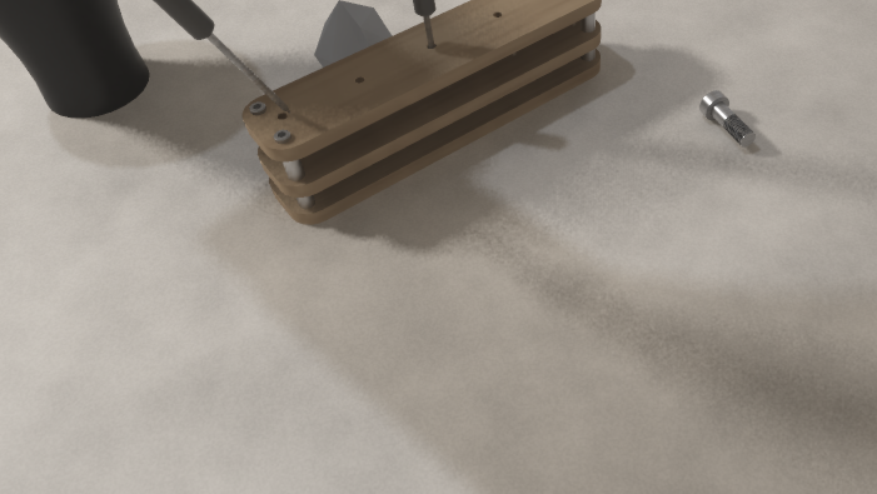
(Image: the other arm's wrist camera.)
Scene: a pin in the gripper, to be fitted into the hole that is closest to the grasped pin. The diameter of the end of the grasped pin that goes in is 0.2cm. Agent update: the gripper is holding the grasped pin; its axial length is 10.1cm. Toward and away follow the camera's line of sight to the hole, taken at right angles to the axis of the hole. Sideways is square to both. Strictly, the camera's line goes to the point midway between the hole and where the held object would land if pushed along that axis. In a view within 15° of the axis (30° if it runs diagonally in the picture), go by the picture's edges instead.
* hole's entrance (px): (282, 116)
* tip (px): (290, 112)
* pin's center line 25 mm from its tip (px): (238, 62)
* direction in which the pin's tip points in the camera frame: [0.26, 0.37, 0.89]

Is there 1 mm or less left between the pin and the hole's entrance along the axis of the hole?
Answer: yes
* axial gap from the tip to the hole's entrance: 0 mm
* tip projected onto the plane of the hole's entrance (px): (290, 113)

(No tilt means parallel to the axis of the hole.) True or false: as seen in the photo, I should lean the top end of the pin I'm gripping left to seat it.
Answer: False

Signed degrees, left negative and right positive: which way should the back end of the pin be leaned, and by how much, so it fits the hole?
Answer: +19°

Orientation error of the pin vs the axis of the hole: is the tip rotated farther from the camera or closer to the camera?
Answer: farther

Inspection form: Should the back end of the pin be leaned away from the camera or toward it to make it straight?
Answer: The back end should be leaned 10° away from the camera.
